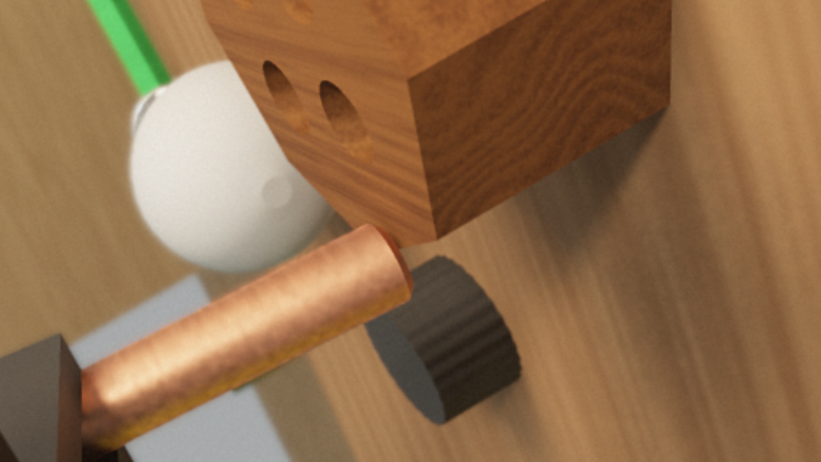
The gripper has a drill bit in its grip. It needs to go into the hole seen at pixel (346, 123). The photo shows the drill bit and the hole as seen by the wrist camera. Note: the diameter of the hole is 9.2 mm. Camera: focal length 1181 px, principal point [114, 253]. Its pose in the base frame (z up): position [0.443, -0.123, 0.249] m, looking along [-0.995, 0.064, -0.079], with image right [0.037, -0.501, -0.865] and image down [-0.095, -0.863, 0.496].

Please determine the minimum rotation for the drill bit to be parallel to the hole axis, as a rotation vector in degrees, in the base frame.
[3, 5, 0]
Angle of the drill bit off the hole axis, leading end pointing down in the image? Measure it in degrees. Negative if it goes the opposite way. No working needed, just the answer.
3
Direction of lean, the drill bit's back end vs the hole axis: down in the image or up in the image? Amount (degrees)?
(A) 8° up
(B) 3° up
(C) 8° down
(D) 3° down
B
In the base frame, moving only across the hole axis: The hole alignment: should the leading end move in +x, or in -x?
+x
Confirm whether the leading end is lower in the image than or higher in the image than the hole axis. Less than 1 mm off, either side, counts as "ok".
lower
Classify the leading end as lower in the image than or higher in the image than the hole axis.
lower
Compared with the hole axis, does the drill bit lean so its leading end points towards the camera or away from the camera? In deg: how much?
towards, 5°
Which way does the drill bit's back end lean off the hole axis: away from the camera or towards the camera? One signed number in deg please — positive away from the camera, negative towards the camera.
5
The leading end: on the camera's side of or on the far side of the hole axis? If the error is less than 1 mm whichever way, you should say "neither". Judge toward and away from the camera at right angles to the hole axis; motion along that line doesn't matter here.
far side
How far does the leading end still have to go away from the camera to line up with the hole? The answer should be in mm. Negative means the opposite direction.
-7.2
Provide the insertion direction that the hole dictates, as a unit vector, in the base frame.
[0.00, 0.00, -1.00]
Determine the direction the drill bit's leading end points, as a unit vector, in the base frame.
[0.09, -0.05, -0.99]
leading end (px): [395, 258]
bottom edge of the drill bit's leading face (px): [411, 289]
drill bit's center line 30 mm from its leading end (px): [128, 394]
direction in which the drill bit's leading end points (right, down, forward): [0.89, -0.45, -0.01]
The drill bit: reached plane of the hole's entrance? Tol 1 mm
yes
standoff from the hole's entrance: 0.5 mm
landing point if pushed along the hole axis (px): [399, 255]
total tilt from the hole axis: 6°
